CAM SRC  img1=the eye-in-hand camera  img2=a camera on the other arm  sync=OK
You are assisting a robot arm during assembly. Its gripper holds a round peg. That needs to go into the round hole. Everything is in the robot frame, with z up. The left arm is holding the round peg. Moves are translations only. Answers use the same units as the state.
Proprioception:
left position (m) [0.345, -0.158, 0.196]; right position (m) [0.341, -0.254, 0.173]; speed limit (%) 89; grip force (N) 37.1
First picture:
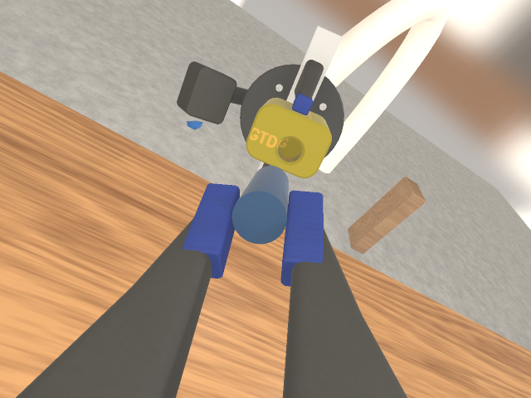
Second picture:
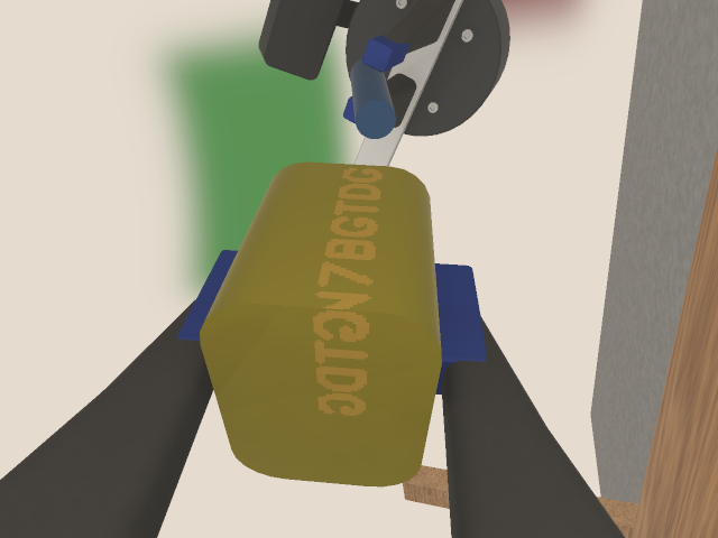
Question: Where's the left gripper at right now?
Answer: [0.345, -0.158, 0.196]
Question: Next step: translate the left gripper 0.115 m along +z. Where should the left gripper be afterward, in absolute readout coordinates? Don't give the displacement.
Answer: [0.345, -0.158, 0.311]
